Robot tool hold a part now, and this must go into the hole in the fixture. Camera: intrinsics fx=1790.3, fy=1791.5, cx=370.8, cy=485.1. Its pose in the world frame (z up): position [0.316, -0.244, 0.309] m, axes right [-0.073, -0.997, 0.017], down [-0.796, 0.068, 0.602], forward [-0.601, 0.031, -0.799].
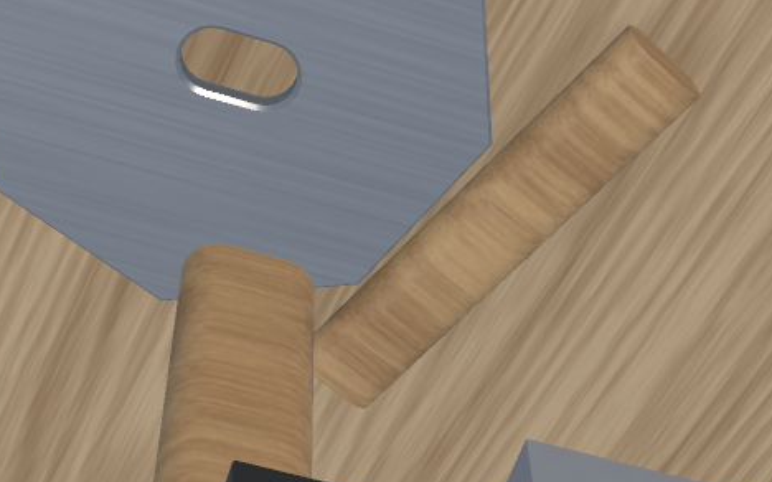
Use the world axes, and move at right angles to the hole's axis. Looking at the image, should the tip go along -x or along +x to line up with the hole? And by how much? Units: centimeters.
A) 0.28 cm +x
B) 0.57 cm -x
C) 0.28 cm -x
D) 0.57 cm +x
D
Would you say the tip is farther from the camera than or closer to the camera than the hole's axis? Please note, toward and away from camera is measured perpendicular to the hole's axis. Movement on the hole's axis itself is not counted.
farther
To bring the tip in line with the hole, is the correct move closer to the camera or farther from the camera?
closer
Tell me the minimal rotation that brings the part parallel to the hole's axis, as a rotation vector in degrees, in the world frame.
[0, 0, 0]
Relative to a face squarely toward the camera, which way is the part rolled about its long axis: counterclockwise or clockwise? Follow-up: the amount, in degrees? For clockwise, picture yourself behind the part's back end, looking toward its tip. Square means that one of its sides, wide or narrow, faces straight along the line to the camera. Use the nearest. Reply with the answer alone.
11.5 deg clockwise
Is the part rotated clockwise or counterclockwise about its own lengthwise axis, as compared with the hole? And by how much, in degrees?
0.0 deg
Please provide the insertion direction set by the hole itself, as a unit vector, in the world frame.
[0.00, 0.00, -1.00]
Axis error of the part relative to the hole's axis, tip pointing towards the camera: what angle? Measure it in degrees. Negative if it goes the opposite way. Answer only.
-0.5
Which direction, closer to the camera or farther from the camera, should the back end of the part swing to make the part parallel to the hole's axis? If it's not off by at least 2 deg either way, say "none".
none
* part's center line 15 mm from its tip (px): x=241, y=368
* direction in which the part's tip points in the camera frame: [-0.02, -0.60, 0.80]
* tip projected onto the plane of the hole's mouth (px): x=260, y=115
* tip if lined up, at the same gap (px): x=222, y=233
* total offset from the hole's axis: 0.60 cm
